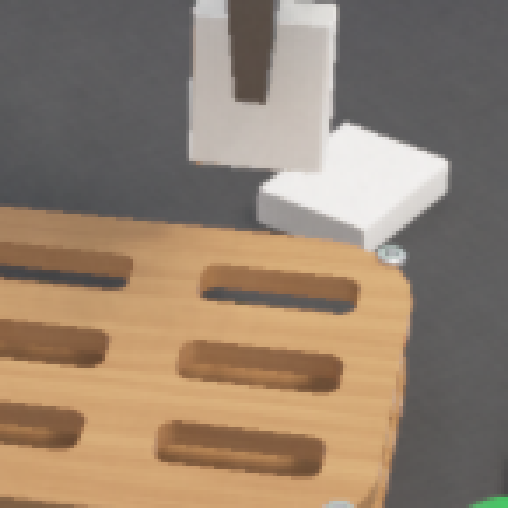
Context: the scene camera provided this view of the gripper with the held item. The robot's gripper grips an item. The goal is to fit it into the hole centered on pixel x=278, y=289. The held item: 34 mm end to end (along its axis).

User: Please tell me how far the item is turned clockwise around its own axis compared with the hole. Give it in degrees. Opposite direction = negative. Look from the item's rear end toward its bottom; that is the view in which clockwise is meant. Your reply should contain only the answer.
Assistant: 0.0
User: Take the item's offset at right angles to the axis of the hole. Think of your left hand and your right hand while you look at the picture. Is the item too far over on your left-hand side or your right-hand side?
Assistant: It's too far over on the left-hand side.
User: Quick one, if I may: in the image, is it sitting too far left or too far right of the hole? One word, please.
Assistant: left
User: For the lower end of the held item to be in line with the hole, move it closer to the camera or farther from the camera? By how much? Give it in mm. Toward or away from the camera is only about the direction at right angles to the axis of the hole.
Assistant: Closer, 23 mm
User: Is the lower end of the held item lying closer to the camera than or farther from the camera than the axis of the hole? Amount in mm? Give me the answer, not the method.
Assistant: Farther, 23 mm
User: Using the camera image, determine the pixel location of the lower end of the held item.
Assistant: (258, 157)
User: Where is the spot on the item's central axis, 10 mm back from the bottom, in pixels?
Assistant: (260, 113)
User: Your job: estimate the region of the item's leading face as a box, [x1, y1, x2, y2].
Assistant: [188, 139, 328, 175]
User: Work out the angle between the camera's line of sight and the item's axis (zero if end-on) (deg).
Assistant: 58.5°
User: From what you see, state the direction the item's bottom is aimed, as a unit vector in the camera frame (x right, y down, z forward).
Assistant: [0.02, 0.80, 0.60]
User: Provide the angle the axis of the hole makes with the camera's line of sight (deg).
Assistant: 56.3°
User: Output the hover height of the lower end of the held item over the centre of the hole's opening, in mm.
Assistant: 16 mm
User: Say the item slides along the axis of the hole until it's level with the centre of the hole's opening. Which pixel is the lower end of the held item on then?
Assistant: (255, 224)
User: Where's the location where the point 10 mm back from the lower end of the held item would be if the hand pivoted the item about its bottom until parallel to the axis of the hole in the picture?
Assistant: (260, 113)
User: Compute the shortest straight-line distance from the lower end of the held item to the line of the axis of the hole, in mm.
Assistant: 24 mm
